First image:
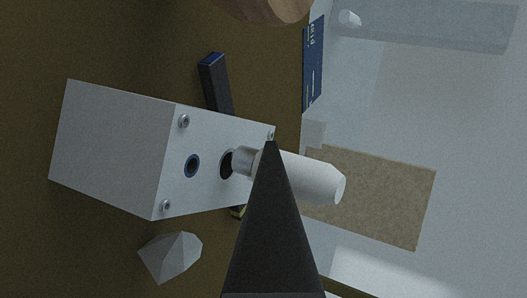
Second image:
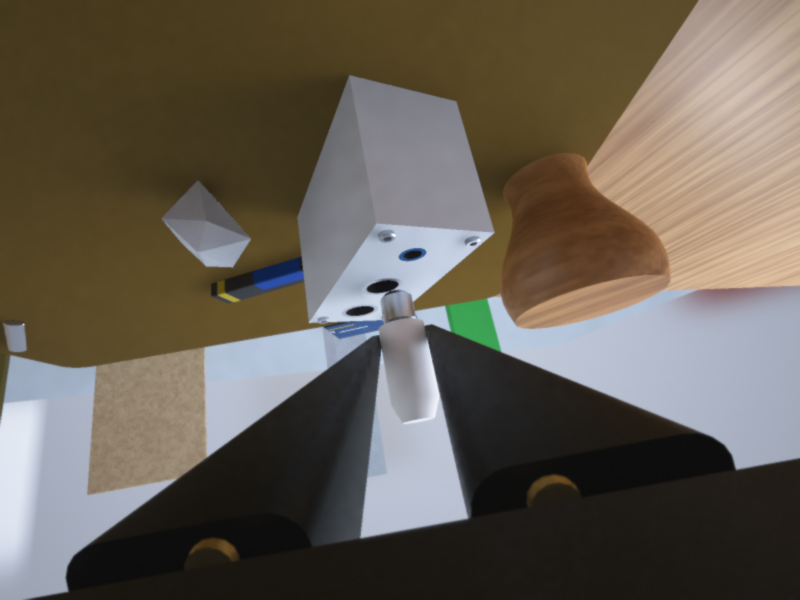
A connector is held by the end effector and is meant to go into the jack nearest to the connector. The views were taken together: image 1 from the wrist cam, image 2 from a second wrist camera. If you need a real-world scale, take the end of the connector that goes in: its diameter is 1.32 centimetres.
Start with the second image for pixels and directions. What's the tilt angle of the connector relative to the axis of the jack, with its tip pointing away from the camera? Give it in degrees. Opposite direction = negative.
2
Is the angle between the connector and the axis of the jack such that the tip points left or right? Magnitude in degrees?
0°
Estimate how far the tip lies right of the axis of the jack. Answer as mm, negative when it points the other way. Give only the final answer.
5
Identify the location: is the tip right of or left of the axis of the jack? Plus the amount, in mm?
5 mm right
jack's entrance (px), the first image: x=227, y=165
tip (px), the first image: x=236, y=157
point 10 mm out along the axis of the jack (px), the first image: x=246, y=171
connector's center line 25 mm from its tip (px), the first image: x=284, y=172
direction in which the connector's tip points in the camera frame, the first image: [-0.86, -0.25, 0.45]
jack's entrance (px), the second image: x=382, y=286
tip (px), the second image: x=395, y=294
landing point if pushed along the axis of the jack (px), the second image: x=393, y=286
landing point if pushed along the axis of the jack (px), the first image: x=229, y=155
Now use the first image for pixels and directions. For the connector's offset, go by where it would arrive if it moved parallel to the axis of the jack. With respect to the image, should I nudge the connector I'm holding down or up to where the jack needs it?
down
